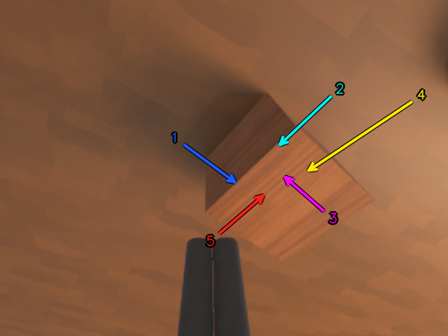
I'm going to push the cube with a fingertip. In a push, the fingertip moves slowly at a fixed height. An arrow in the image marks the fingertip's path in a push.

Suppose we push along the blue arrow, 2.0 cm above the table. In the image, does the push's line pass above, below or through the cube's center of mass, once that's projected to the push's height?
Below it

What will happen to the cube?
It slides, and turns counterclockwise by about 30° (seen from above).
